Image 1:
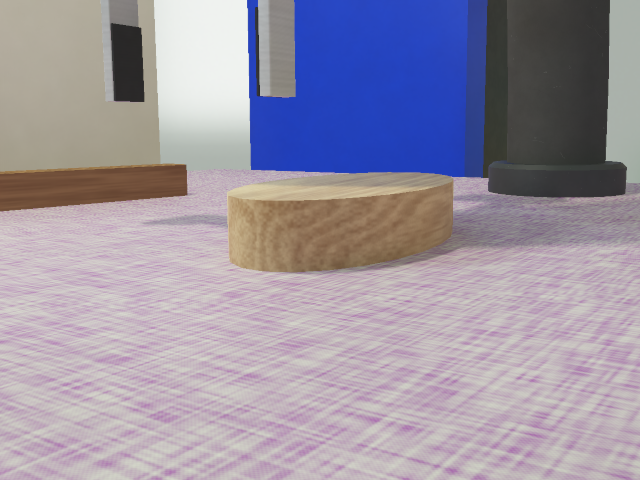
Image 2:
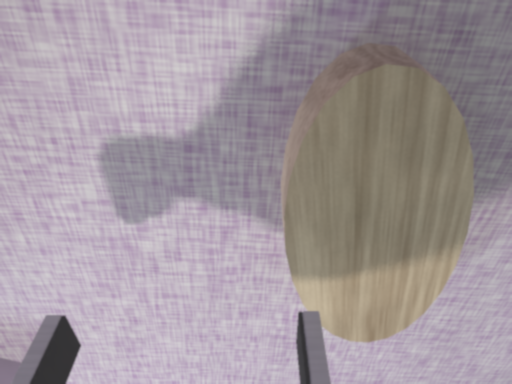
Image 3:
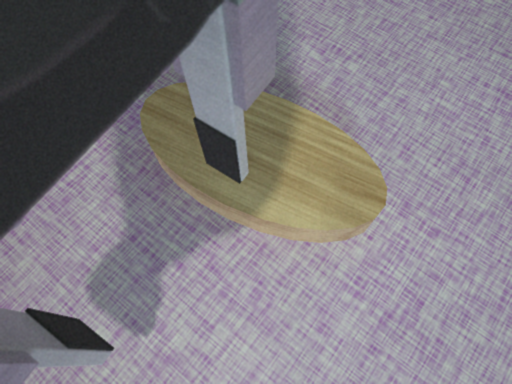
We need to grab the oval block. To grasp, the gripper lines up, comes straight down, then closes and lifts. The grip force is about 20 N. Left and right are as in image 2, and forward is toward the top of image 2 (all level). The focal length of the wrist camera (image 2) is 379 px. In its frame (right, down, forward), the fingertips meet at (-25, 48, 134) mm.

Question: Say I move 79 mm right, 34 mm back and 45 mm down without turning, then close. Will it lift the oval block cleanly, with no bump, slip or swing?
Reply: Yes

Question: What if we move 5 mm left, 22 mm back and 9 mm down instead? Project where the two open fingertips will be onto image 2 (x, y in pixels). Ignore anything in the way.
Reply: (85, 341) and (278, 338)

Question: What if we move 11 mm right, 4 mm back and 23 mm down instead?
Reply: (125, 286) and (318, 283)

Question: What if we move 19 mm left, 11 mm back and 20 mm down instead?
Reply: (53, 302) and (243, 299)
